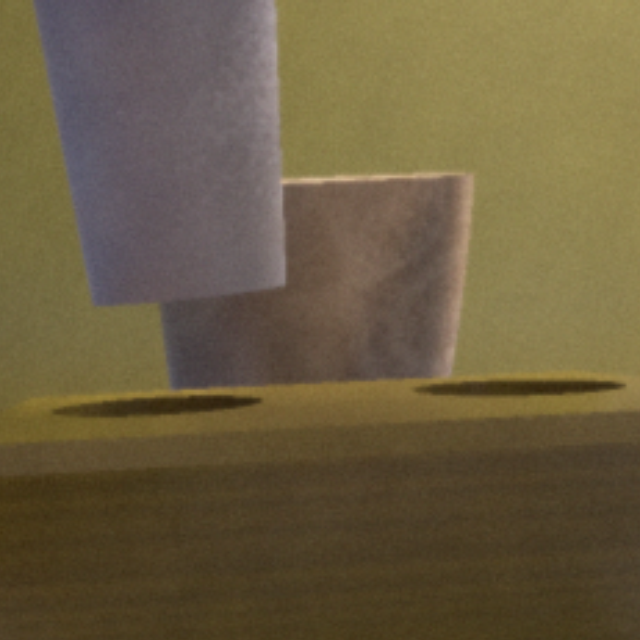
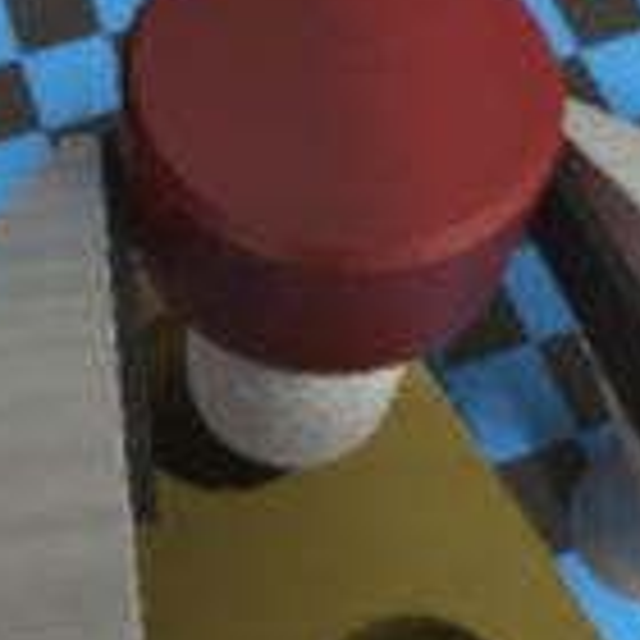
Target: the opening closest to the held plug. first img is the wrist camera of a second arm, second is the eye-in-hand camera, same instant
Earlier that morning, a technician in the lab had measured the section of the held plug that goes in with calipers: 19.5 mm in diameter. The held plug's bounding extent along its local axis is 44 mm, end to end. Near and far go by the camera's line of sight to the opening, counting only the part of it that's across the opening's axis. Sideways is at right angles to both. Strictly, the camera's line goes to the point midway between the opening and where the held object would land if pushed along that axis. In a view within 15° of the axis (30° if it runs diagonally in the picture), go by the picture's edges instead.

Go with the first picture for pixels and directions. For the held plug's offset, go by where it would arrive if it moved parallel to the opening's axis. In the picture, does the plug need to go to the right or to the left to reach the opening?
It needs to go to the left.

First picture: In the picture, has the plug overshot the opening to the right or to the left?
It has overshot to the right.

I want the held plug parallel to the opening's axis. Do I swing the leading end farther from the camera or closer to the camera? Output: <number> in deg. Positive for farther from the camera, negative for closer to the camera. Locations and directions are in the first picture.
-5

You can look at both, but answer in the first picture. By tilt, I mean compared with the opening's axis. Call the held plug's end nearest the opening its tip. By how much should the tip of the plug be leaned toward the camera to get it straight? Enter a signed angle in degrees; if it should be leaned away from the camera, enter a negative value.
5°

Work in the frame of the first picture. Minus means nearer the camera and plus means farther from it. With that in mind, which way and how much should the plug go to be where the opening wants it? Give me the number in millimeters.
-3.5 mm

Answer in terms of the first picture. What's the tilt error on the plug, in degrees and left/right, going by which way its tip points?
3° right

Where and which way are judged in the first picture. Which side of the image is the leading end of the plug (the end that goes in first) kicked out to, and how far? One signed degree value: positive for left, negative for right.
-3°
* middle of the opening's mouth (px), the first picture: [158, 405]
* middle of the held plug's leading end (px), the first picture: [189, 293]
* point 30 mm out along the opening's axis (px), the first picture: [124, 9]
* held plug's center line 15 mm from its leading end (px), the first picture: [166, 99]
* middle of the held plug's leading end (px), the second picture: [290, 367]
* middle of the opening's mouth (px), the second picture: [222, 390]
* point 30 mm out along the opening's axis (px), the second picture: [273, 239]
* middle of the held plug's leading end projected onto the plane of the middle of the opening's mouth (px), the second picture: [273, 407]
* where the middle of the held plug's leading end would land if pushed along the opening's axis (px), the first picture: [196, 400]
